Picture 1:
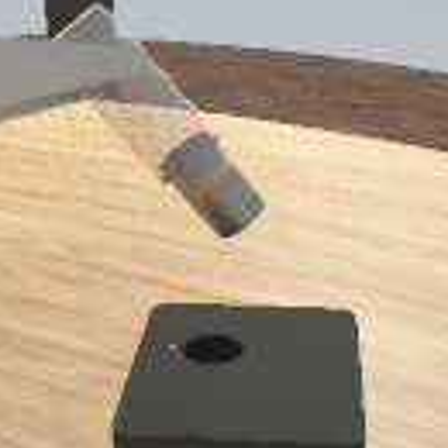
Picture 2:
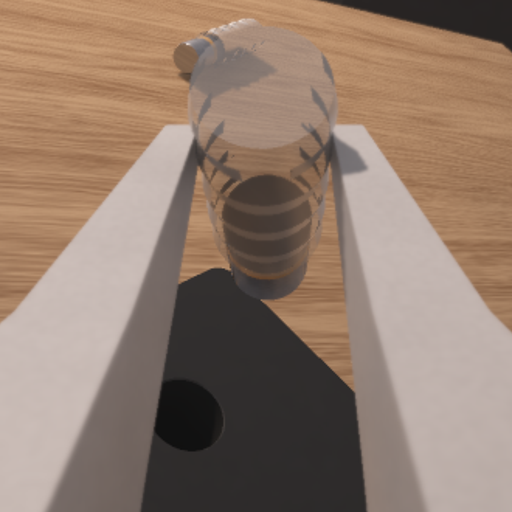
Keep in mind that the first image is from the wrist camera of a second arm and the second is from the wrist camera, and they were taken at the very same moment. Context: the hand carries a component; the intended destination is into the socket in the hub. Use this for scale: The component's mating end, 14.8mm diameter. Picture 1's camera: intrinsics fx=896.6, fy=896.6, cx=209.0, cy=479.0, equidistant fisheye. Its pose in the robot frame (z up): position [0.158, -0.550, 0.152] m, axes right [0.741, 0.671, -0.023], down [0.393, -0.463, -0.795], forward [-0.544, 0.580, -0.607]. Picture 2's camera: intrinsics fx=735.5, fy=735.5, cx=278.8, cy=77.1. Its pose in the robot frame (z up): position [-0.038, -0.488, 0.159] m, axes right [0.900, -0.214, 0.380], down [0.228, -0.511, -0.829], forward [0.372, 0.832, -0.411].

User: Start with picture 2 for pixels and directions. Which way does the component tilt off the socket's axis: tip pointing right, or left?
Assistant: Right
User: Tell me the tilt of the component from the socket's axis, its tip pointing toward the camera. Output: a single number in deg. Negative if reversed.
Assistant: -36
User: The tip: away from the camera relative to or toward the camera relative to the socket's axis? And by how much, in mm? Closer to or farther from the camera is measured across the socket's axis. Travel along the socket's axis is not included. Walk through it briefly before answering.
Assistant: Picture 2: tip at (268, 262), socket at (186, 413)
Picture 1: tip at (242, 219), socket at (213, 348)
Let g be the gap along the axis, d the offset away from picture 2's camera, and s the offset to the right in picture 2
s ≈ 0.8 mm
In picture 2 it looks 29.8 mm out along the axis: 0.65 g + 0.76 d = 29.8
In picture 1 it looks 8.0 mm across the axis (right is positive): 0.96 d + 0.29 s = 8.0
Solving: g = 36.4 mm, d = 8.1 mm
Answer: Away, 8.1 mm
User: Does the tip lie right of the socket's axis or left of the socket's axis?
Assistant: Right
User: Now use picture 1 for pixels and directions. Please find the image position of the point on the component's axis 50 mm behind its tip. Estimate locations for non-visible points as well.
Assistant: (109, 69)
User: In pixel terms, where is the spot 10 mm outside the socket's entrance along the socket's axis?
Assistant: (212, 315)
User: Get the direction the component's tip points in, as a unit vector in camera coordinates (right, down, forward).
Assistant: [0.63, 0.61, 0.49]
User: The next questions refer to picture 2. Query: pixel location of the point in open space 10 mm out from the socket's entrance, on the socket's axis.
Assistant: (203, 380)
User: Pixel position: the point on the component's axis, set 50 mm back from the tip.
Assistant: (264, 139)
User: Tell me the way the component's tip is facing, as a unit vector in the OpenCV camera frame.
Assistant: [0.00, 0.54, 0.84]
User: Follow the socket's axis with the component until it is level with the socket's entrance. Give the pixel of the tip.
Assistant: (204, 386)
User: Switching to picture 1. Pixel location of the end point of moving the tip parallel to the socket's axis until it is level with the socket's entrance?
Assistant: (243, 345)
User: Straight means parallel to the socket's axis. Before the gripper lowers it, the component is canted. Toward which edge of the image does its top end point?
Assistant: Left
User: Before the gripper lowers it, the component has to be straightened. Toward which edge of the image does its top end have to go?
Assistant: Right
